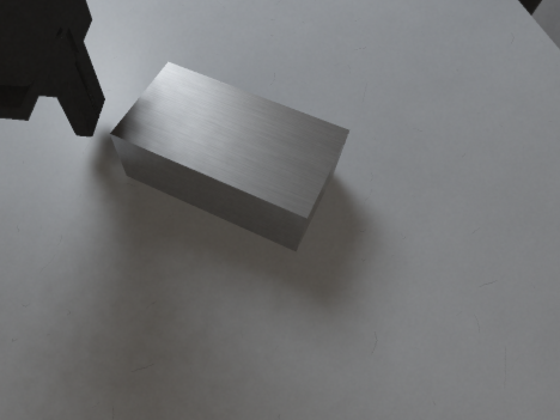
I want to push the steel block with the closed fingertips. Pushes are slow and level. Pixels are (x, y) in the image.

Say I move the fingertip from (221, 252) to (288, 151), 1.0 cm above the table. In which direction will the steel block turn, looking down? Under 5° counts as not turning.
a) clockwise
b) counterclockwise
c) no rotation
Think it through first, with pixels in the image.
In the image, it goes mostly up.
The center of mass is at (230, 154). Projected to the push's height, it's at (230, 162).
The push's line passes right of the center of mass.
Pushing up, right of the center of mass, turns it counterclockwise.
Answer: b
